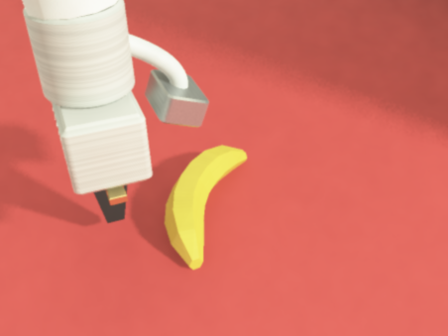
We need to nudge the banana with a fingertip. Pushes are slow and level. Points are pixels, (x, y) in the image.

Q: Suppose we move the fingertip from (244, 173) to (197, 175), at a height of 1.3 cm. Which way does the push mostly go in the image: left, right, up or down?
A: left

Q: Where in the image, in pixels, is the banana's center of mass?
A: (198, 192)

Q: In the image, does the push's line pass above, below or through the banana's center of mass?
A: Above it

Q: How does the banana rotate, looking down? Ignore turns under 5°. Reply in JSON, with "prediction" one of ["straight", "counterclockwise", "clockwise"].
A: {"prediction": "counterclockwise"}
